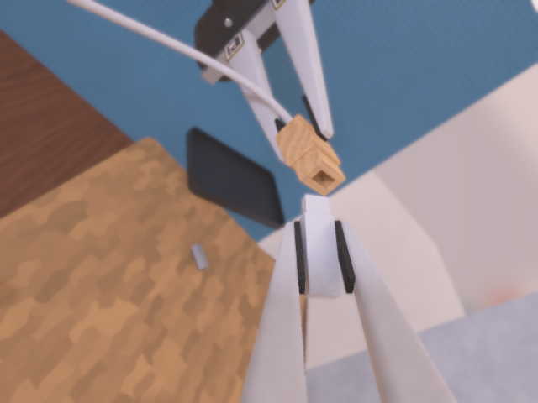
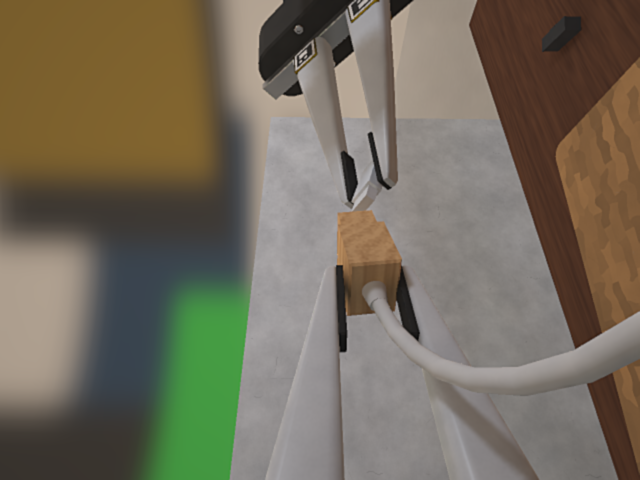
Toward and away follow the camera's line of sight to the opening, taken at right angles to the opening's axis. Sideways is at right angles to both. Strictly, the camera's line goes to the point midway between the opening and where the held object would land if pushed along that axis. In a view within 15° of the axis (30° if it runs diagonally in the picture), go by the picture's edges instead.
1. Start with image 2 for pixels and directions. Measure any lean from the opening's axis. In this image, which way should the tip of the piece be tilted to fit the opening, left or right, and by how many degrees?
Right, 19 degrees
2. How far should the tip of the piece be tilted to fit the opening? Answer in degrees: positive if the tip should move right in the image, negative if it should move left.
+19°
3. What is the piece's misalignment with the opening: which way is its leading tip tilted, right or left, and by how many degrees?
Left, 19 degrees
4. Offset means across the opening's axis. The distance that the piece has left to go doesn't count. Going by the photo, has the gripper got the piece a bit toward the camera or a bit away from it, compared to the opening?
A bit toward the camera, 3 mm.
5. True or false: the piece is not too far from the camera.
True
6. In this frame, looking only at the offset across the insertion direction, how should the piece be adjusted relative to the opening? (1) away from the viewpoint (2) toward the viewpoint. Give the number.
1
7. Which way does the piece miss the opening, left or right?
right
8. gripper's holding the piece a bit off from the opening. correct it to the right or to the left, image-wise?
to the left
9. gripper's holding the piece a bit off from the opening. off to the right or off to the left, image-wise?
to the right
